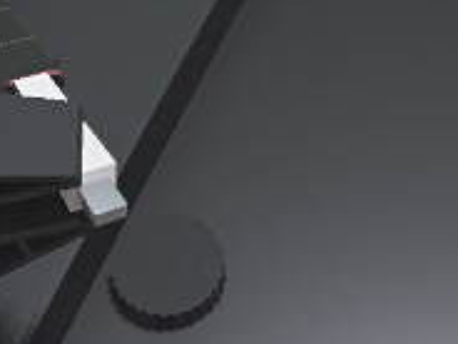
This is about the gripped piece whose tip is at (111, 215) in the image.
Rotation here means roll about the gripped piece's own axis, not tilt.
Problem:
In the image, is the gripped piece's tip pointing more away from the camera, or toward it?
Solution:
toward

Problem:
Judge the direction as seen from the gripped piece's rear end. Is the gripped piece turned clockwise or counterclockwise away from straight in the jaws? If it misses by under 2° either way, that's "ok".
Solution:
counterclockwise

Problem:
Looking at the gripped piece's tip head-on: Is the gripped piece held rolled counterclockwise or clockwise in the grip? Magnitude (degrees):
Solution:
clockwise, 20°
